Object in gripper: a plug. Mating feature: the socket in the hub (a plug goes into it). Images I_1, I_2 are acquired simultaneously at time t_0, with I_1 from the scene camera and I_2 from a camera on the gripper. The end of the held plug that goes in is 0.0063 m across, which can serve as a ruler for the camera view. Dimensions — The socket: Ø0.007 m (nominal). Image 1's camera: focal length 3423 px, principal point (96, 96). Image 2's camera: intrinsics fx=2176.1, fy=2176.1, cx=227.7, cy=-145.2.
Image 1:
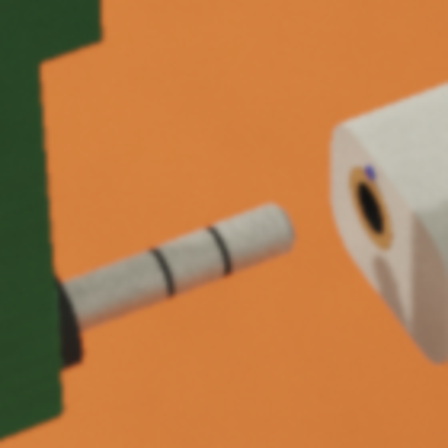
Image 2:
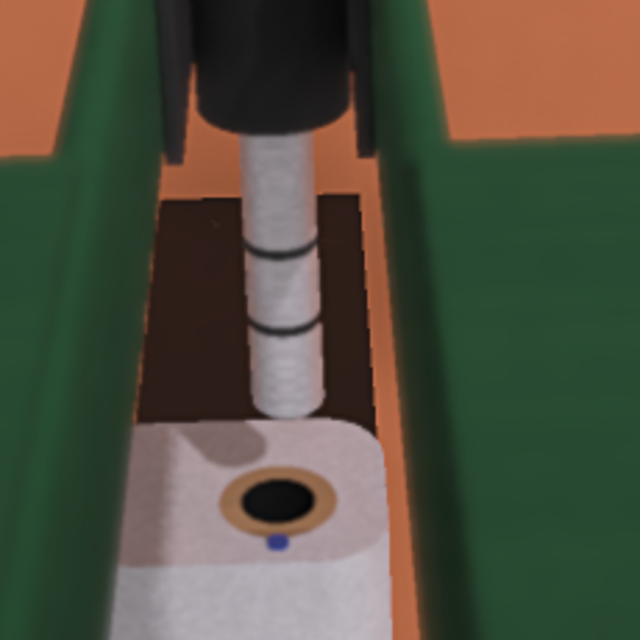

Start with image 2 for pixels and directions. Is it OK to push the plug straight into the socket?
No. Move the plug 0.001 m to the left and 0.001 m away from the viewer. Then slide it straight in.
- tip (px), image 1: (286, 225)
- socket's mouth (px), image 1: (370, 208)
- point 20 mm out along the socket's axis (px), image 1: (222, 265)
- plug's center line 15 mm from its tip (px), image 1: (174, 268)
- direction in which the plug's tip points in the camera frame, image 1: [0.90, -0.33, 0.28]
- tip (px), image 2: (288, 406)
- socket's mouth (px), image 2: (278, 501)
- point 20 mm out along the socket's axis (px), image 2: (268, 309)
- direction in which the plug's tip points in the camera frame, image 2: [0.05, 0.94, 0.33]
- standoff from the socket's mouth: 0.011 m
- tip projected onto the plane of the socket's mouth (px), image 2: (293, 507)
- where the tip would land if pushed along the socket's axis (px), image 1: (365, 195)
